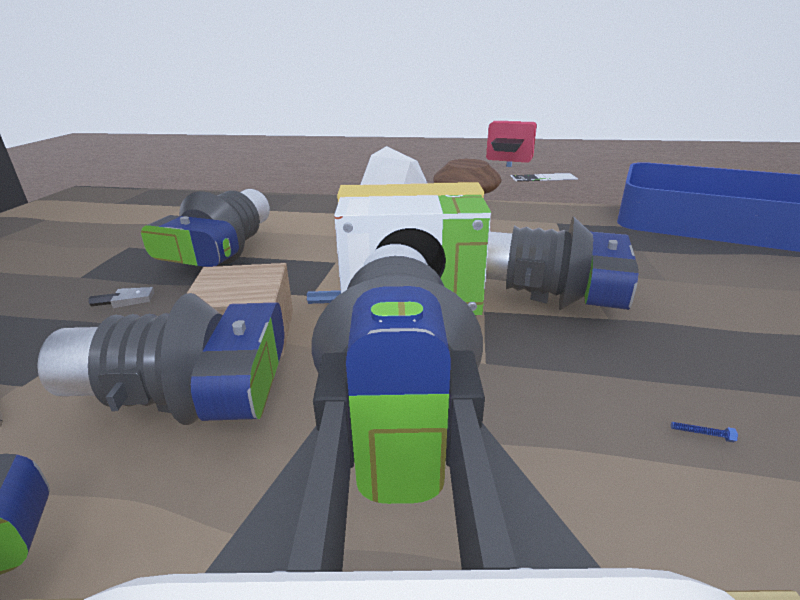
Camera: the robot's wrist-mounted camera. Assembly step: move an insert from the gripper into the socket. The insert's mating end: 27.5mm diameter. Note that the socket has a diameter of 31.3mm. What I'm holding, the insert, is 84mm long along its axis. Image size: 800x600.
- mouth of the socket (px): (409, 262)
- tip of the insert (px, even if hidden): (395, 274)
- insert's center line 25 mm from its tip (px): (396, 305)
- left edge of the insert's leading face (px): (363, 275)
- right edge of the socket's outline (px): (443, 260)
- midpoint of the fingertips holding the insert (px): (398, 386)
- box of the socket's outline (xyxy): [375, 230, 443, 292]
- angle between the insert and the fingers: 1 deg
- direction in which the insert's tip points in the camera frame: [-0.01, -0.49, 0.87]
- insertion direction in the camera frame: [0.00, -0.48, 0.88]
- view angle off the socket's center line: 25 deg
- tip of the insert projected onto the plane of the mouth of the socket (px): (394, 251)
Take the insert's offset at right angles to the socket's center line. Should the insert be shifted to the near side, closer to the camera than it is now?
No
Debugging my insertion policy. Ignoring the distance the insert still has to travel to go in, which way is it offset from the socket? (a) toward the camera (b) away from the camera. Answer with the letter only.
a
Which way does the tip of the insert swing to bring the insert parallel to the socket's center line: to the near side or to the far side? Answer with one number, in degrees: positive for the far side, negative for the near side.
1
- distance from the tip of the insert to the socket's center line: 9 mm
